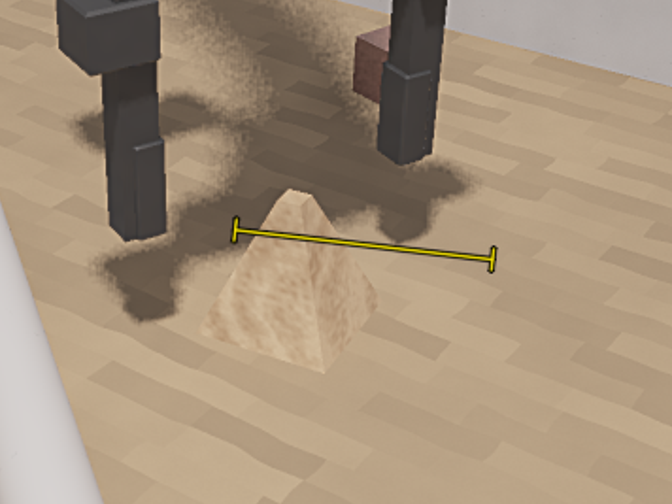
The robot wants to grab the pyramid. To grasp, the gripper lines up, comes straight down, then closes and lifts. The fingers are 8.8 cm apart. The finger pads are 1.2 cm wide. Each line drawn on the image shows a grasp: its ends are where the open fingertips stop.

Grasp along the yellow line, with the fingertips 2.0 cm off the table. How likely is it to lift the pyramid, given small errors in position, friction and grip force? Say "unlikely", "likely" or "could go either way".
unlikely
